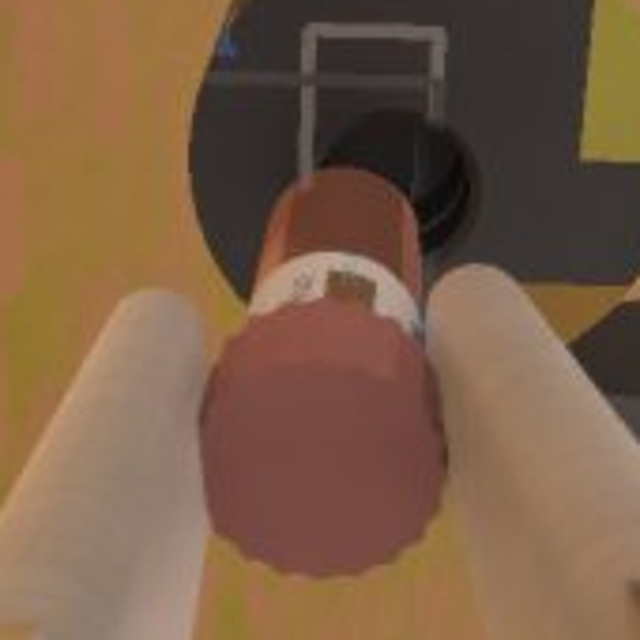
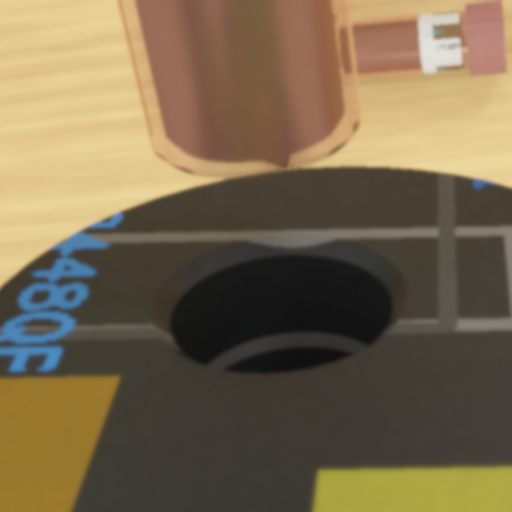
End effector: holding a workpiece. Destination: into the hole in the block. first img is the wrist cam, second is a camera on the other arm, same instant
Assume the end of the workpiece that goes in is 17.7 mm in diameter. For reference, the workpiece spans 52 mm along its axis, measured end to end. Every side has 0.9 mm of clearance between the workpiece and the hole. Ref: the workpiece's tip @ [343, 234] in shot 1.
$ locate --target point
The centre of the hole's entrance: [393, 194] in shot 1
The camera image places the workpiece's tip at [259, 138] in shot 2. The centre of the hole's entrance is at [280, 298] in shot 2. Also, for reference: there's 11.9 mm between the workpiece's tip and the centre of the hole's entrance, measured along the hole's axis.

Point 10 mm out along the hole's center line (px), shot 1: [396, 221]
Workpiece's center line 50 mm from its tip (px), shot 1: [318, 460]
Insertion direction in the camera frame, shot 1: [0.05, -0.34, 0.94]
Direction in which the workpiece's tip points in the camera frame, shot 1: [0.09, -0.39, 0.92]
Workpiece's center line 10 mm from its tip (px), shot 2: [237, 17]
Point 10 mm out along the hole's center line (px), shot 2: [266, 193]
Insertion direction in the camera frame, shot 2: [0.02, 0.77, 0.63]
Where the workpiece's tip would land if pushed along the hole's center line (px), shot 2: [275, 261]
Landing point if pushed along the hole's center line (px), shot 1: [343, 201]
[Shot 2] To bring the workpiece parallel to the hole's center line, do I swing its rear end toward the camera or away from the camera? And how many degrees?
Toward, 3 degrees
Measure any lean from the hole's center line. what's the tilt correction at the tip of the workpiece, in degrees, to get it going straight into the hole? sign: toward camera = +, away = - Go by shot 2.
-3°
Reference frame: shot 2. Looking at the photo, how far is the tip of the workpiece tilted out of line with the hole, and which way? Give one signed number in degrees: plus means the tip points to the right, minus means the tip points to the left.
2°
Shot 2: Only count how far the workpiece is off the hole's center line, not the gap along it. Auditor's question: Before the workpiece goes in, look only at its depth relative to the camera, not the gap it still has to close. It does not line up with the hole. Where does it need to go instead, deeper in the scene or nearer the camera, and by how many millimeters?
Nearer the camera, 6.3 mm
